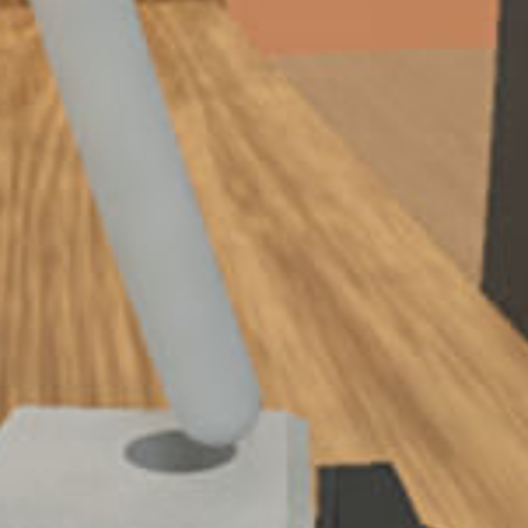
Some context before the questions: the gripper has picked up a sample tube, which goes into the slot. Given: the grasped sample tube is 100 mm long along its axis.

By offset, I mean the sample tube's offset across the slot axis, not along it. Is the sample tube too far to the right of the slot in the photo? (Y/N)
Y
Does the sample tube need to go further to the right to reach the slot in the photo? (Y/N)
N
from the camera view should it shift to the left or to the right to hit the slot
to the left
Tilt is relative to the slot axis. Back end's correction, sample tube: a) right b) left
a
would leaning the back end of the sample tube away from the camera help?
yes
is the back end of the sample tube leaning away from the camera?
no
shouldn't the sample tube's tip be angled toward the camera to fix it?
yes
